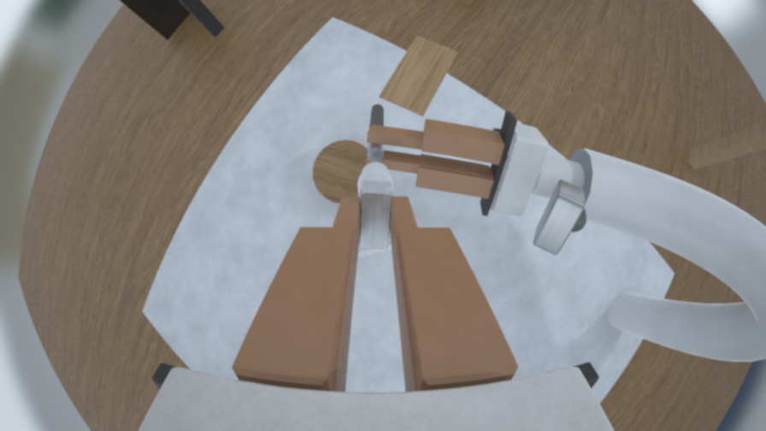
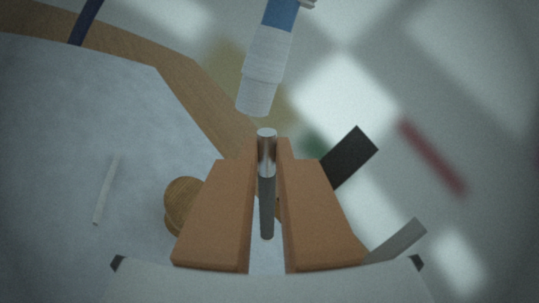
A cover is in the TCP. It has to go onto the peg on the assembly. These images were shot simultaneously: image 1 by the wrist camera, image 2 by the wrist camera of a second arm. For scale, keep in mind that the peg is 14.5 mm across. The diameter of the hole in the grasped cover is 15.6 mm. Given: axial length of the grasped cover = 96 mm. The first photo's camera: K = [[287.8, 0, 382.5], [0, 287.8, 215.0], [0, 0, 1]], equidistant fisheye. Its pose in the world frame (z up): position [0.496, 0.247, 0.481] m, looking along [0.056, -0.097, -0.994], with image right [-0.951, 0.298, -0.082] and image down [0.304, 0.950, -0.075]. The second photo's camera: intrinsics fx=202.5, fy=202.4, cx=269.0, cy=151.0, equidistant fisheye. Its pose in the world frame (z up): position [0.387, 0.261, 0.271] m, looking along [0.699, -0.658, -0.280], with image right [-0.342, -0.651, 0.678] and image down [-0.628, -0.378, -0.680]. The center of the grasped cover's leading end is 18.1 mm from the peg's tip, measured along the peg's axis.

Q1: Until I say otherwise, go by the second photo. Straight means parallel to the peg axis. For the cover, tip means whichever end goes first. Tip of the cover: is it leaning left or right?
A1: Left.
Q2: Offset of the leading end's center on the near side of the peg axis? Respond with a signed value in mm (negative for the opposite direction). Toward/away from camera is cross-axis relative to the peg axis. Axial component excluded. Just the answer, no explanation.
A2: 0.6
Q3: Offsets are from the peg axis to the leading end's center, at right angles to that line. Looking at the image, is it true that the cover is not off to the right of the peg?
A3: Yes
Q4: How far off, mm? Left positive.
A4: 10.3 mm
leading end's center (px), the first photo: (375, 175)
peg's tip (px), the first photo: (375, 155)
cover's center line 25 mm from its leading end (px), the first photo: (375, 184)
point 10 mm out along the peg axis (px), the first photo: (375, 160)
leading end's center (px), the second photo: (251, 109)
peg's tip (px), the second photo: (266, 131)
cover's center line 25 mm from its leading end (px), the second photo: (261, 75)
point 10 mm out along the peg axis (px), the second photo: (266, 119)
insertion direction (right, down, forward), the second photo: [-0.01, 0.84, 0.54]
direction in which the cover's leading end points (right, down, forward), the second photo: [-0.28, 0.81, 0.52]
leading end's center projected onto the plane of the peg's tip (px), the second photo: (252, 132)
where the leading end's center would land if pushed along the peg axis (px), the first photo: (375, 165)
